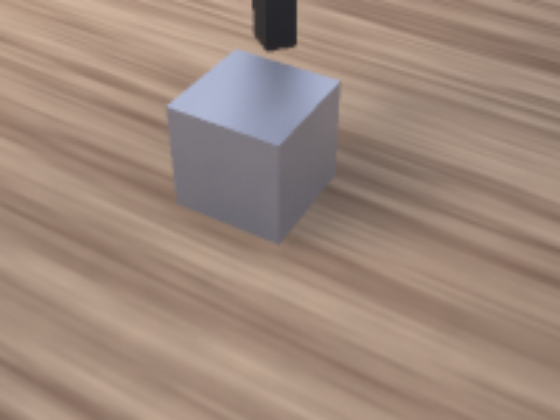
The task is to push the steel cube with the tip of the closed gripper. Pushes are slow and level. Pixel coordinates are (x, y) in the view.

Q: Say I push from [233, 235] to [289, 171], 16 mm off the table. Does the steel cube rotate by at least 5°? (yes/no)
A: yes
